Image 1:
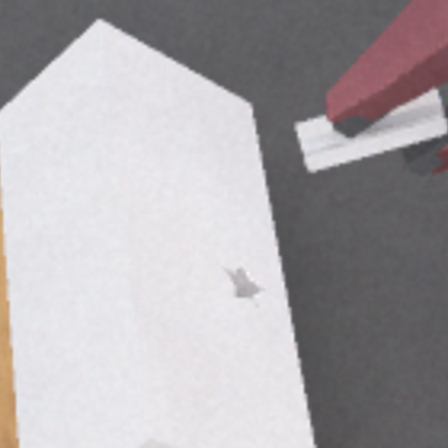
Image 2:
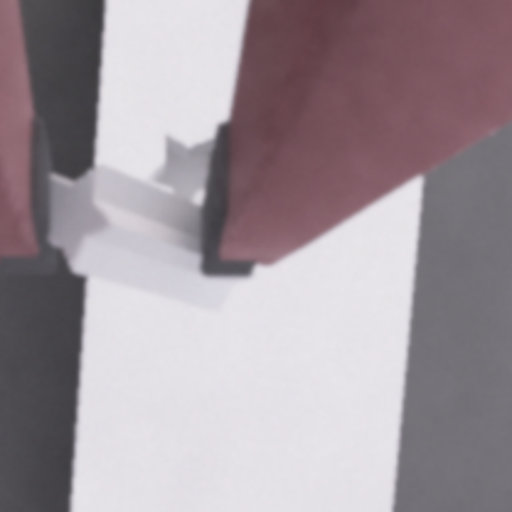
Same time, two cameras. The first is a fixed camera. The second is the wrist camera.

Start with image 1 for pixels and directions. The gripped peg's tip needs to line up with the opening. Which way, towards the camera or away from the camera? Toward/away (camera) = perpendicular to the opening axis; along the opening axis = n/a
Towards
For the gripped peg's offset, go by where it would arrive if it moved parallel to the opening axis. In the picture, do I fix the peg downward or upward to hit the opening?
Fix it downward in the picture.
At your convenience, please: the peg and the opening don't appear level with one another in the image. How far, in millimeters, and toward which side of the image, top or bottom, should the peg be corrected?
Toward the bottom, 13.3 mm
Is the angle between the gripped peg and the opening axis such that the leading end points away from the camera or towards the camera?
Towards
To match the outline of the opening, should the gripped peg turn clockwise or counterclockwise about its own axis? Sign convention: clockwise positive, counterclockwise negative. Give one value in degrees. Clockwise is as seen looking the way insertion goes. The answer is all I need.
+3
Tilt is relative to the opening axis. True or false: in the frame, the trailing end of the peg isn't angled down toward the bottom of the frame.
False
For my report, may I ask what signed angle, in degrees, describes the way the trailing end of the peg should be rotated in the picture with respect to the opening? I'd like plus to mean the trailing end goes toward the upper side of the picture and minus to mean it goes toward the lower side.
+24°
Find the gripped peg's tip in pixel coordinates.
(301, 146)
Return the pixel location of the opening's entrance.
(245, 285)
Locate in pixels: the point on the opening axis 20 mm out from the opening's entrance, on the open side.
(318, 225)
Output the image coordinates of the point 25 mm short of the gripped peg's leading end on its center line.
(430, 110)
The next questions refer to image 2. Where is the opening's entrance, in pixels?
(186, 170)
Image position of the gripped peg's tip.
(221, 266)
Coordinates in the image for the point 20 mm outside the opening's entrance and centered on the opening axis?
(196, 120)
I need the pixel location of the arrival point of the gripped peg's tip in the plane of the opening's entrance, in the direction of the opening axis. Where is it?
(206, 301)
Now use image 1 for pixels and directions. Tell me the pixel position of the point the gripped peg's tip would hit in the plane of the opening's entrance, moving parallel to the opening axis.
(220, 214)
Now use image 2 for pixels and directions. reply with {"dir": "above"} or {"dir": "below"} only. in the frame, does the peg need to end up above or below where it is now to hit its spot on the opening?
{"dir": "above"}
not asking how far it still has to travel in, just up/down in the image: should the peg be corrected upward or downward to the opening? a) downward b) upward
b
